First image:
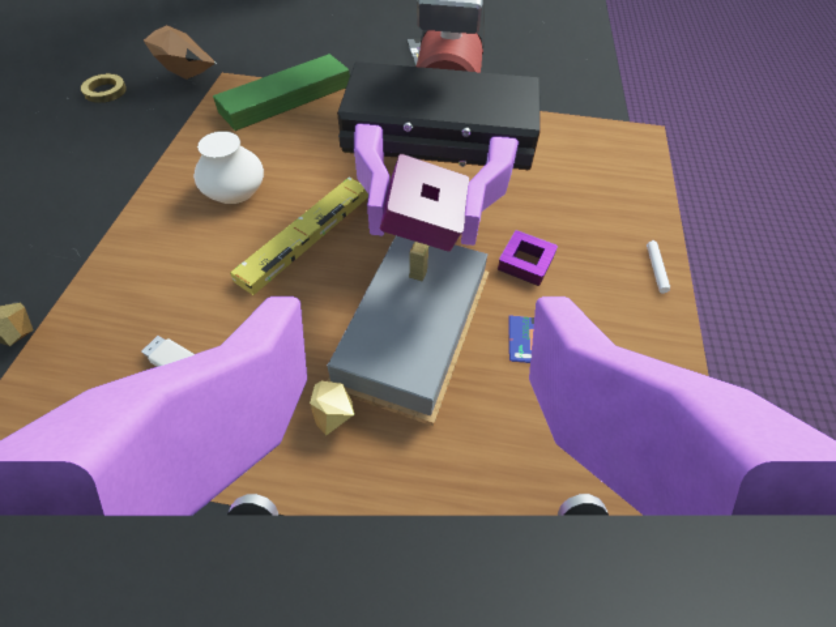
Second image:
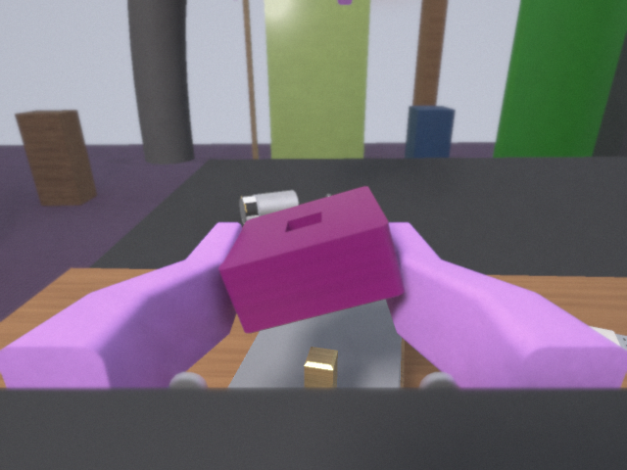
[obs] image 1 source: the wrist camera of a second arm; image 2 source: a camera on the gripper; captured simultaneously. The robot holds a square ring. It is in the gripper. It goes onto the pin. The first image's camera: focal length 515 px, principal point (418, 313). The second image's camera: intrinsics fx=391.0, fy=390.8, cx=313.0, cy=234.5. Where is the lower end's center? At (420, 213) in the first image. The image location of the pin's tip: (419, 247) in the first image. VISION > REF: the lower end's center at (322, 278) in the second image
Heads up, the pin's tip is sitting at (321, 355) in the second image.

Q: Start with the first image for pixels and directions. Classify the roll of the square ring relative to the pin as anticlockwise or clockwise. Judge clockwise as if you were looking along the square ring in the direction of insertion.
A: Anticlockwise
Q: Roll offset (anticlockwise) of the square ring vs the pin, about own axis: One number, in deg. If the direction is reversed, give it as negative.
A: 13
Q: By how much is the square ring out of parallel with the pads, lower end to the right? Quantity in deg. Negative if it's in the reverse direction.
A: -17
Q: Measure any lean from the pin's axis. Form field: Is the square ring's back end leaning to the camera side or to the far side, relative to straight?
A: The back end leans 6° to the camera side.
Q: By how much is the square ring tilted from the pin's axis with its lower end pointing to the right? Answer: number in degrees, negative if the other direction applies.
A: -16
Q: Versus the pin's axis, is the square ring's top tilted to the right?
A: Yes
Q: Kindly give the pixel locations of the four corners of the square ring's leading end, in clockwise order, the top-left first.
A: (391, 176), (457, 198), (450, 252), (378, 230)
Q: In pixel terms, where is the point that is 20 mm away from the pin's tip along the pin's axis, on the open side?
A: (420, 223)
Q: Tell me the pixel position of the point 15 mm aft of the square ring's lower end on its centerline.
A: (429, 195)
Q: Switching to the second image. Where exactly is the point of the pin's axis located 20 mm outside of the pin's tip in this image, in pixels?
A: (321, 300)
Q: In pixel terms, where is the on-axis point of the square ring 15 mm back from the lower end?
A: (306, 229)
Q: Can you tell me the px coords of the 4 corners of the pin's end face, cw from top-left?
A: (312, 346), (334, 349), (330, 365), (307, 361)
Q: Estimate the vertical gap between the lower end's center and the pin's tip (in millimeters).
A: 27.0 mm
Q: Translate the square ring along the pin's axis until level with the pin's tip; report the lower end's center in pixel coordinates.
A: (321, 355)
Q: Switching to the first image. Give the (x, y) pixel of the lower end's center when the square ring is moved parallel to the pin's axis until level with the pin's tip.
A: (419, 247)
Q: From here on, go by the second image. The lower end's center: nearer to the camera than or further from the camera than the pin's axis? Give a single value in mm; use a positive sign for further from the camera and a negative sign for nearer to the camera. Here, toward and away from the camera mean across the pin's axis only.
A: -0.1
